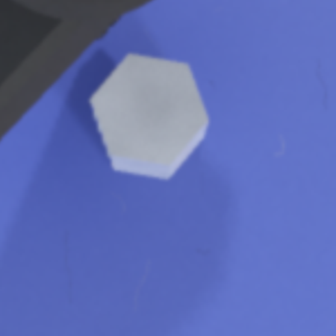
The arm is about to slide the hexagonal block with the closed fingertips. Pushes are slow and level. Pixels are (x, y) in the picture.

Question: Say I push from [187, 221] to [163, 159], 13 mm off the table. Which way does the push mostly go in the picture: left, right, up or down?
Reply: up

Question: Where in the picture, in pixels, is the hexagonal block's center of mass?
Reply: [149, 119]

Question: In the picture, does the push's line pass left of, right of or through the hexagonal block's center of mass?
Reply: Through it

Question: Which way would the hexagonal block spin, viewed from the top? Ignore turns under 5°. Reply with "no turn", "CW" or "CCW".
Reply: no turn
